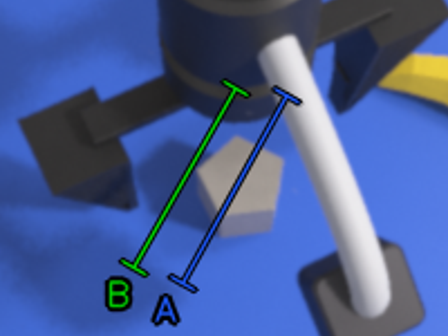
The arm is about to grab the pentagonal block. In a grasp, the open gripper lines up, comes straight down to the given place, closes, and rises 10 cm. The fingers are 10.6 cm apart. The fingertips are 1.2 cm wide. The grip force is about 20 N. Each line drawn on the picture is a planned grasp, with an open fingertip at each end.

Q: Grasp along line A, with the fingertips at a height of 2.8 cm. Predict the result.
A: It's held firmly, and lifts cleanly.
